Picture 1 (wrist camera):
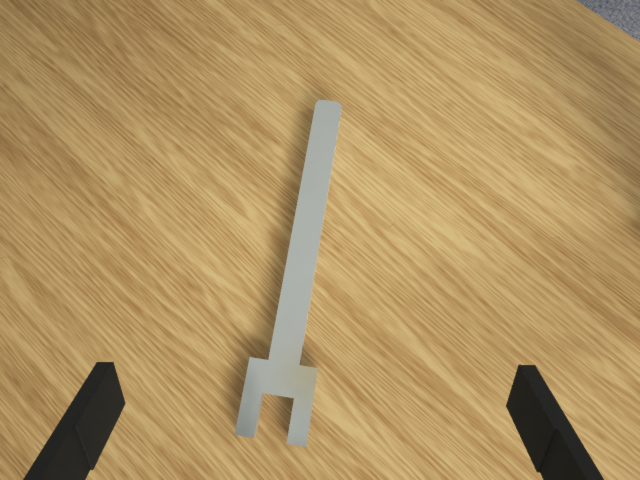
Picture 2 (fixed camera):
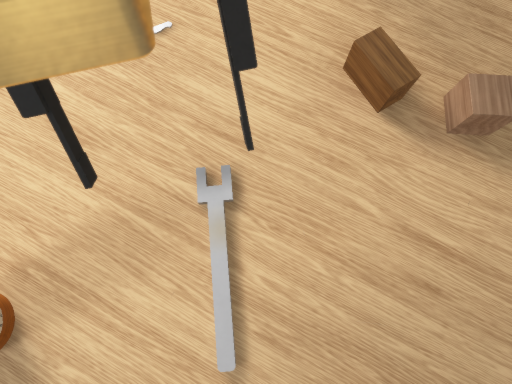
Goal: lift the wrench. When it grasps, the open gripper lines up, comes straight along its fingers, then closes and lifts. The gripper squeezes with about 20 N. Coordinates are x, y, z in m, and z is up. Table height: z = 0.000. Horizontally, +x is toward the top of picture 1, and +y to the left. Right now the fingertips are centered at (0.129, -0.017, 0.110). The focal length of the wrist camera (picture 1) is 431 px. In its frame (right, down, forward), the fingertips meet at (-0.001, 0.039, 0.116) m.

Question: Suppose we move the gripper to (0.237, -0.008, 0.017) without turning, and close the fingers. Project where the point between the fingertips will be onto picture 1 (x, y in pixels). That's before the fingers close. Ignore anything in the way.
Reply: (300, 169)

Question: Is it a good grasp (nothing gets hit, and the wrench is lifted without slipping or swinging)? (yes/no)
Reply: no

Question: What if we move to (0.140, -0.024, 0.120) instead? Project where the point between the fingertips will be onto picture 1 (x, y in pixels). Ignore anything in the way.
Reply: (341, 341)

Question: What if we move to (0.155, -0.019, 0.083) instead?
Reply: (322, 303)

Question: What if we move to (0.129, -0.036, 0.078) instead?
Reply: (370, 381)

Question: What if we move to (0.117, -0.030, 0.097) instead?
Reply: (359, 426)

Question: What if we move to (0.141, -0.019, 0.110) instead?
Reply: (321, 338)
